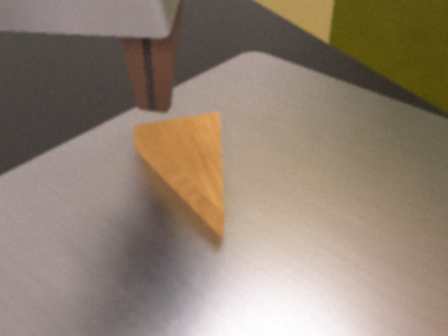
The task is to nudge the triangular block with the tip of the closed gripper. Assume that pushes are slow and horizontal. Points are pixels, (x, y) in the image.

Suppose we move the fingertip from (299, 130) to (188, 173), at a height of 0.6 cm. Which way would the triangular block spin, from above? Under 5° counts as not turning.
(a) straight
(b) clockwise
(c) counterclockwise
b

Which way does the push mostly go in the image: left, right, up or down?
left
